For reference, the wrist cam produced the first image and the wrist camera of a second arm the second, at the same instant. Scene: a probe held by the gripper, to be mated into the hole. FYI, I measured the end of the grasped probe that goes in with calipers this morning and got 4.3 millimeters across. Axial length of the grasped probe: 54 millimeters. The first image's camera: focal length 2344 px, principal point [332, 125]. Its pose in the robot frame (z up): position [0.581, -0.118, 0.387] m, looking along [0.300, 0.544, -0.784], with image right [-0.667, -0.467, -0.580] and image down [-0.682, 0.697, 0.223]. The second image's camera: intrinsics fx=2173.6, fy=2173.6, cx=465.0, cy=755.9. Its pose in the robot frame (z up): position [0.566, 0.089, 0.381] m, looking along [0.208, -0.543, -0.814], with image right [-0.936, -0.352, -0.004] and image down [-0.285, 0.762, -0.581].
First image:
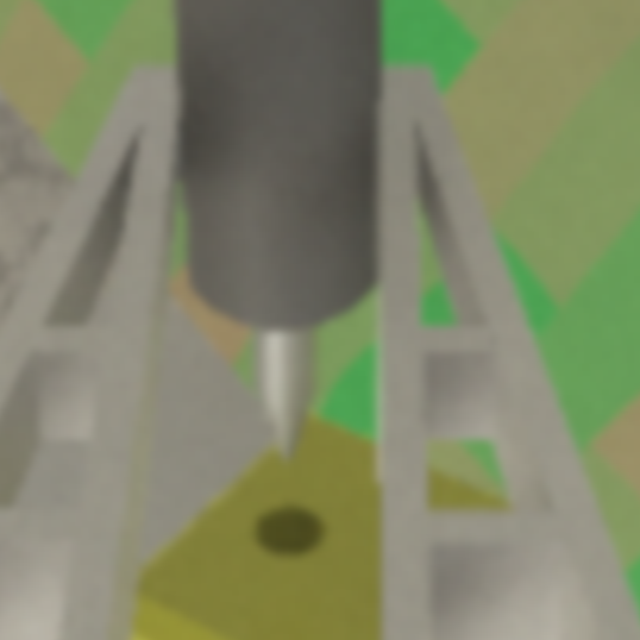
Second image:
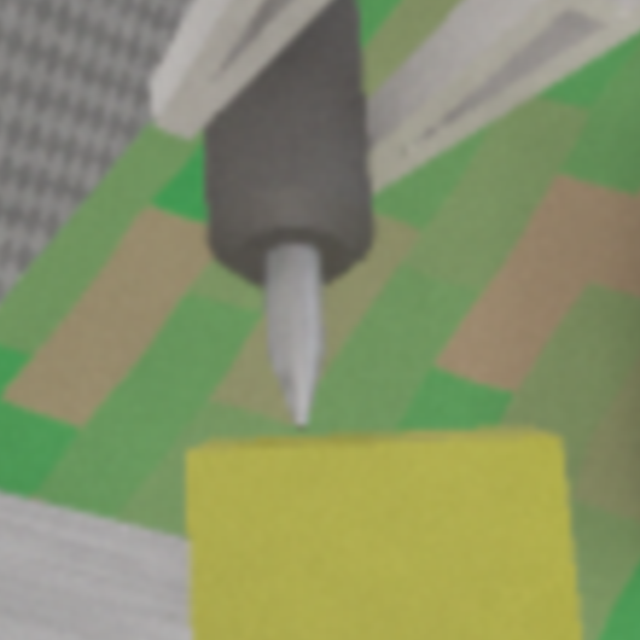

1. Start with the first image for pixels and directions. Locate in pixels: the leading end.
[287, 456]
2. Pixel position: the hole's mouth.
[289, 530]
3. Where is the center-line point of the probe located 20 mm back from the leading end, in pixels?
[282, 223]
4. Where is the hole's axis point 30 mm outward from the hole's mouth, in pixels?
[281, 184]
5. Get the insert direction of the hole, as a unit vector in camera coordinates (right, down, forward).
[0.01, 0.84, 0.55]
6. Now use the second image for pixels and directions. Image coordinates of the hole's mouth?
[305, 512]
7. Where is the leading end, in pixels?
[301, 427]
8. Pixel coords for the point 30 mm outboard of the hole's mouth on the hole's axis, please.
[287, 164]
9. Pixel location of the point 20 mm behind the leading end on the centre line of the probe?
[288, 197]
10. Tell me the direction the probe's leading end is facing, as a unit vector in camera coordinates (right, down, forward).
[0.07, 0.93, -0.36]
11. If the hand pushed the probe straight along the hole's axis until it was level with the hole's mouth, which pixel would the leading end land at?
[305, 512]
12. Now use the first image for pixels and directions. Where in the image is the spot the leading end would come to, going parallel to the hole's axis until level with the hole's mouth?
[289, 530]
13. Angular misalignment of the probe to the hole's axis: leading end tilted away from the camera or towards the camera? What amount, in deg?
0°
